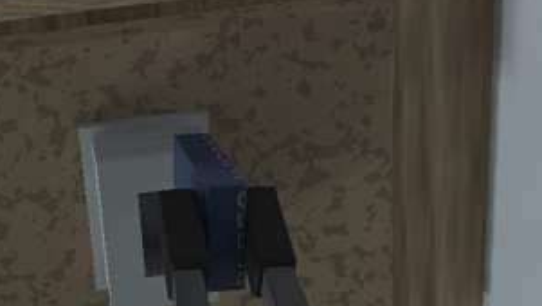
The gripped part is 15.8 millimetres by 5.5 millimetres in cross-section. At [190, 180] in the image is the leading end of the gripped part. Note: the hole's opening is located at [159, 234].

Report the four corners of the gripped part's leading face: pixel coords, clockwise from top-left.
[173, 134], [207, 132], [207, 225], [174, 227]

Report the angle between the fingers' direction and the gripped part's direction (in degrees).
22 degrees

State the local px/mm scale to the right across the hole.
5.9

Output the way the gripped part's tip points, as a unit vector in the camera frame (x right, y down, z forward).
[-0.05, -0.24, 0.97]

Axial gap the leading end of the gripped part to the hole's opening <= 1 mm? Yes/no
no

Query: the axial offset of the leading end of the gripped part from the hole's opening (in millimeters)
7.9 mm

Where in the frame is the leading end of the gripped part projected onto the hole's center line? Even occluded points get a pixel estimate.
[166, 257]

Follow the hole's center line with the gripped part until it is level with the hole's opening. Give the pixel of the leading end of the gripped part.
[182, 160]

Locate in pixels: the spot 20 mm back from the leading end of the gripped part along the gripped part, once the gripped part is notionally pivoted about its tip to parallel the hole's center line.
[215, 242]

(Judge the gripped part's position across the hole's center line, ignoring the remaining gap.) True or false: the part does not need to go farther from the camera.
False

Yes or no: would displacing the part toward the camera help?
No

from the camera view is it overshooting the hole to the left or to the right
to the right

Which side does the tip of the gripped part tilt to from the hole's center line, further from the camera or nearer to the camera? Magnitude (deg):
further, 5 degrees

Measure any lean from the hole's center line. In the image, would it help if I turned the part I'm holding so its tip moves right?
Yes

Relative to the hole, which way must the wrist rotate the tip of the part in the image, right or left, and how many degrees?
Right, 4 degrees

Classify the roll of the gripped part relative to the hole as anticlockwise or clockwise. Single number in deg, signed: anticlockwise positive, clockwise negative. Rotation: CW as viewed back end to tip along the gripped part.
-5

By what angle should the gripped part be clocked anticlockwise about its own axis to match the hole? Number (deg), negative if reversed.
5

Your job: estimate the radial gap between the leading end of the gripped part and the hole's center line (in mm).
14.2 mm
